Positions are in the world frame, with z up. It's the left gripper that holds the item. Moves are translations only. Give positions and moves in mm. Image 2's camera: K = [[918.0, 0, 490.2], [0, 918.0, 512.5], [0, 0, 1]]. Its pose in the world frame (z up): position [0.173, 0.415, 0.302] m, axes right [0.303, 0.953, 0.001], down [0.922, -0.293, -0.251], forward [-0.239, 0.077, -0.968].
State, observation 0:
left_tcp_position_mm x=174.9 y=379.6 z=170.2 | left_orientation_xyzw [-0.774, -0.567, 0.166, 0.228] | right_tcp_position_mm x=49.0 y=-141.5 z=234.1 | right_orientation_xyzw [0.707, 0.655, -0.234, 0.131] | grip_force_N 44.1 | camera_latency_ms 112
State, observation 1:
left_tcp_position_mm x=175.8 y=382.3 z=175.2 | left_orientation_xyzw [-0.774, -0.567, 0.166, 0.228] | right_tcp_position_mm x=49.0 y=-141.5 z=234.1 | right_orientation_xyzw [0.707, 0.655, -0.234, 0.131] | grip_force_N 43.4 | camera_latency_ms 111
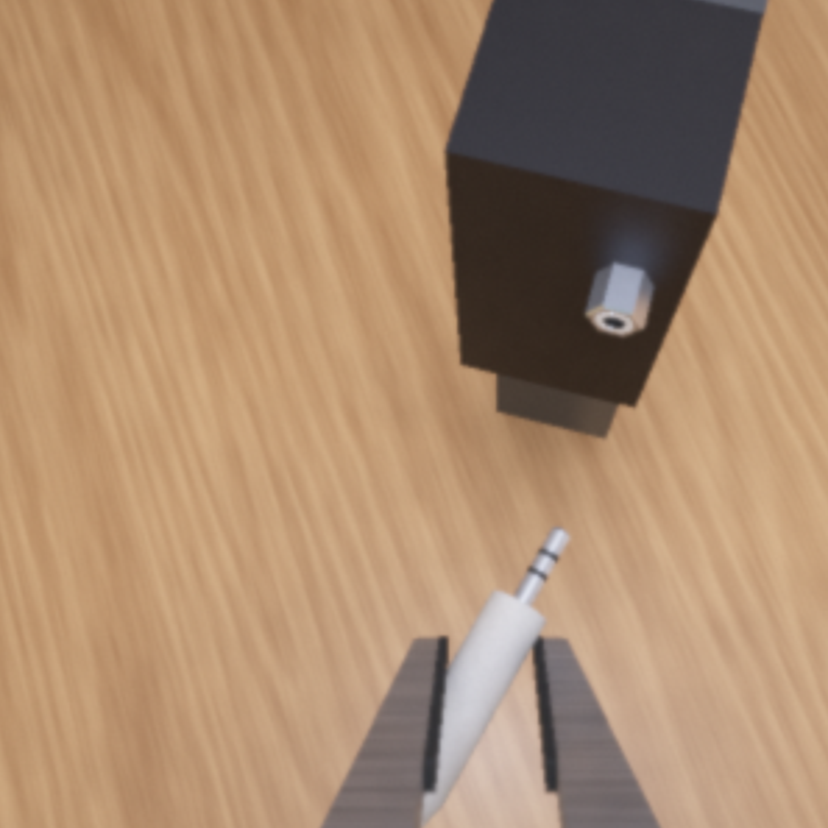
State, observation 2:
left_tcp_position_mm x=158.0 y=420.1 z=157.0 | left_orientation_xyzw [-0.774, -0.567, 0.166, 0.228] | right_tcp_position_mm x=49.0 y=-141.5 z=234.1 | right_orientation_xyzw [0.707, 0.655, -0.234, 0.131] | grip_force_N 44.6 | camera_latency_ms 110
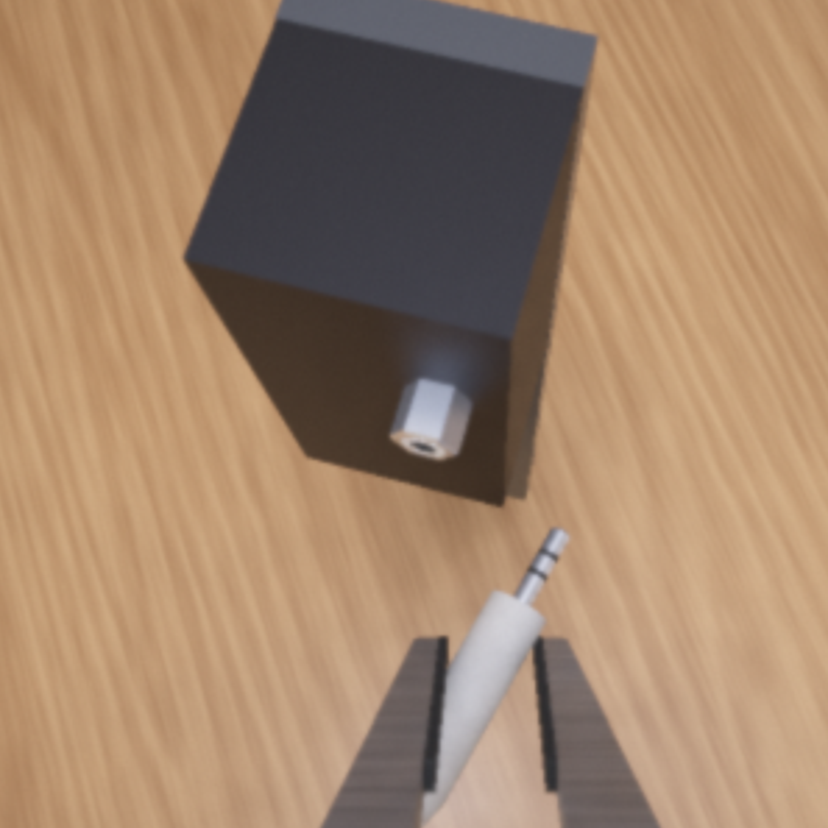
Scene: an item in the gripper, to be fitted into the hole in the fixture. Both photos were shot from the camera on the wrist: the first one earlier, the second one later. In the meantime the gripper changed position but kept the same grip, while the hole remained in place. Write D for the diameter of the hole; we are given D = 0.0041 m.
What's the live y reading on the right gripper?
-141.5 mm
